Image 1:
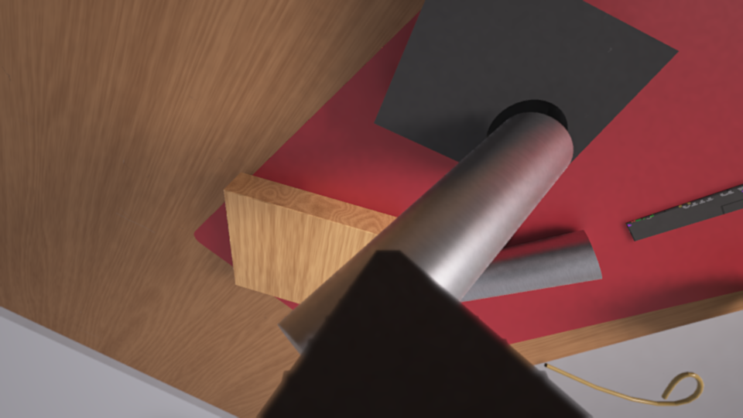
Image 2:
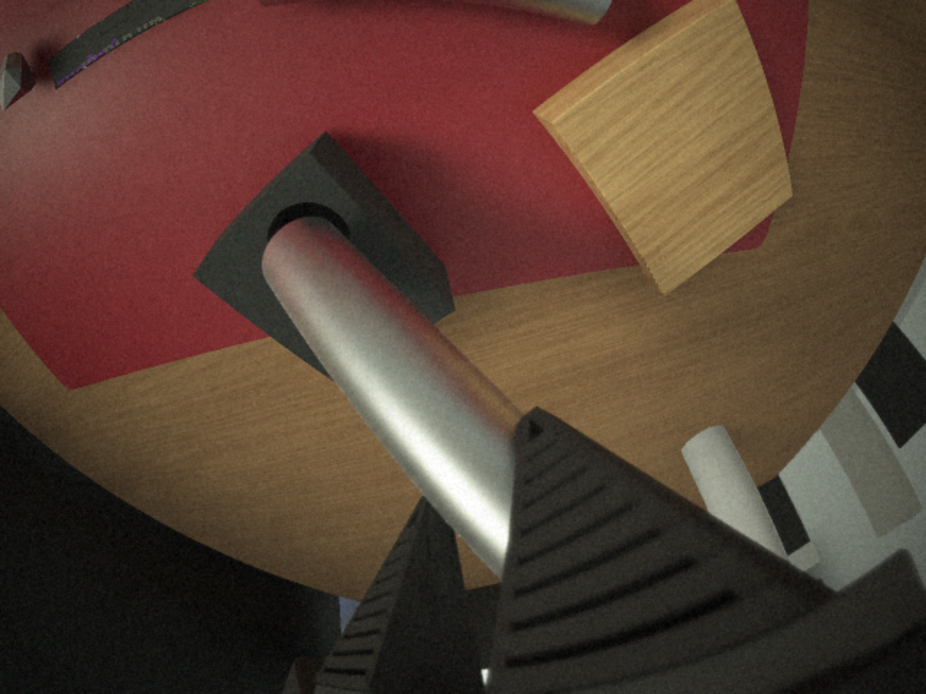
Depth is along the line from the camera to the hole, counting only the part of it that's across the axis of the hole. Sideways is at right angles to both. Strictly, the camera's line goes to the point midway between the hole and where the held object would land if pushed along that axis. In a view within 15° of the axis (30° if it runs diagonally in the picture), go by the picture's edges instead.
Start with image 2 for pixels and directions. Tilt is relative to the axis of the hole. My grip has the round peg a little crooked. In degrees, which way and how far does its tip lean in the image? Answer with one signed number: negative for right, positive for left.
34°
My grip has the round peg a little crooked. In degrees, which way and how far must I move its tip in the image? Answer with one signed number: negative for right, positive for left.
-34°
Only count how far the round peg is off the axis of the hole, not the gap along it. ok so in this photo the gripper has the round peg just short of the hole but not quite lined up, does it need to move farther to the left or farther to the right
farther to the right
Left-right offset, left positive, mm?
1 mm
